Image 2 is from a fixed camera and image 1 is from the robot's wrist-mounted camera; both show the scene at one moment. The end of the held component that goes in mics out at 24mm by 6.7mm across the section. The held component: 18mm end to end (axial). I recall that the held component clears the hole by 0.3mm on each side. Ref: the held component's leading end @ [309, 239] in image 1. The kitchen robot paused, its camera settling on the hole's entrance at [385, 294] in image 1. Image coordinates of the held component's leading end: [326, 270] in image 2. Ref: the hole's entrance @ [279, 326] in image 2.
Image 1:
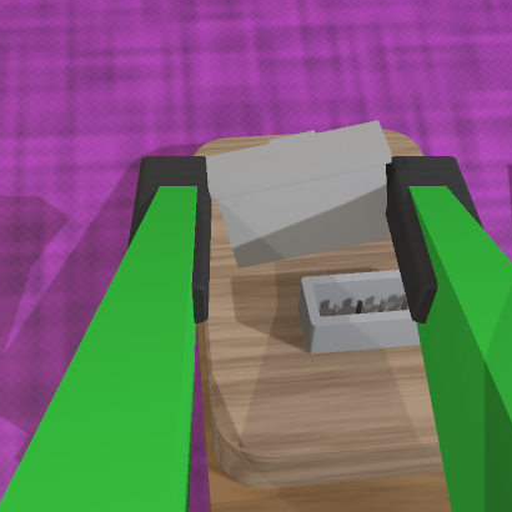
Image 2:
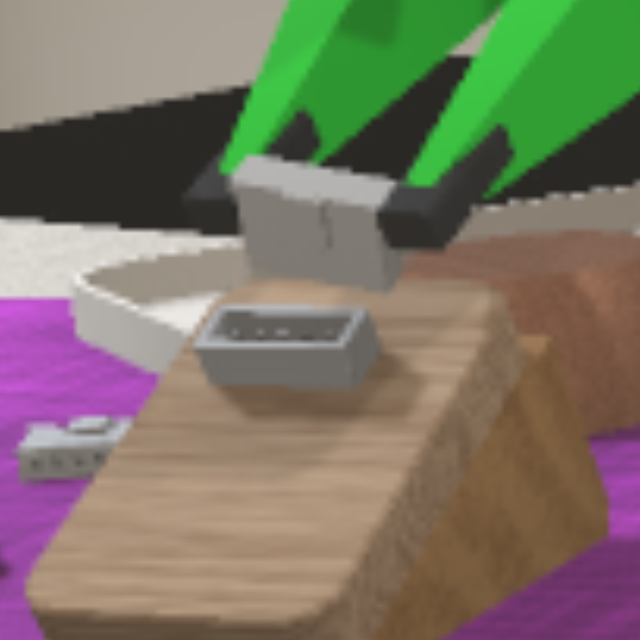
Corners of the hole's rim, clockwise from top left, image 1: [312, 284], [446, 274], [460, 305], [320, 316]
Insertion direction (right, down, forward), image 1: [0.00, 0.71, 0.70]
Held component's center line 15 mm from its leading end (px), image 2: [315, 196]
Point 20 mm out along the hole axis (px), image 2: [240, 230]
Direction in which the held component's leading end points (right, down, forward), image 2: [0.03, 0.78, 0.63]
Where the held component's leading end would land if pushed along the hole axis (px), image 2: [352, 335]
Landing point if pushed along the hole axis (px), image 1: [302, 292]
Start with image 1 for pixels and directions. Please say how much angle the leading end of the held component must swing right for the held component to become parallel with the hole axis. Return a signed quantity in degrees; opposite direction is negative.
-11
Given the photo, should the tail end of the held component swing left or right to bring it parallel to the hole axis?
Right
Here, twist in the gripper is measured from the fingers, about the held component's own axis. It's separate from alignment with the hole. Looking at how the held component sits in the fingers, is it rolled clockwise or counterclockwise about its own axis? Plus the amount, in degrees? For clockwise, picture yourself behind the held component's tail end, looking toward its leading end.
Counterclockwise, 5°
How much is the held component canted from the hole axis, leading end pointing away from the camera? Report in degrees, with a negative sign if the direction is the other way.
4
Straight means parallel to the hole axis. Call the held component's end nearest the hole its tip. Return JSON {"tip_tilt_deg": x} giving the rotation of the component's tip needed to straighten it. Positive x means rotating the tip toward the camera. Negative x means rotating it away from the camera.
{"tip_tilt_deg": 4}
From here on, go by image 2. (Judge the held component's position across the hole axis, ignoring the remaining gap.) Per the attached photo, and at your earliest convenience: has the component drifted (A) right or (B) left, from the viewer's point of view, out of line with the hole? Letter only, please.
A
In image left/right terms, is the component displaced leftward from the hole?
No
